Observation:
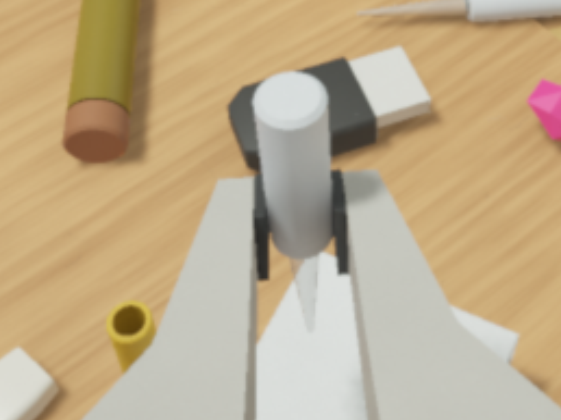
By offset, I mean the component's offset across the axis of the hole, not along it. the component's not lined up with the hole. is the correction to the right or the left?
to the left
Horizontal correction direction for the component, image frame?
left
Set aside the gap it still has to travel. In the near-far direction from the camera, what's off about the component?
It's too near the camera.
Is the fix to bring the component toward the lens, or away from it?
Away from the lens, 14 mm.
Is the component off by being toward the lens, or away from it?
Toward the lens, 14 mm.
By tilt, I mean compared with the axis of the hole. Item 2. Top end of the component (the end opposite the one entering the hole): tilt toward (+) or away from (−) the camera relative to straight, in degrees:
-2°
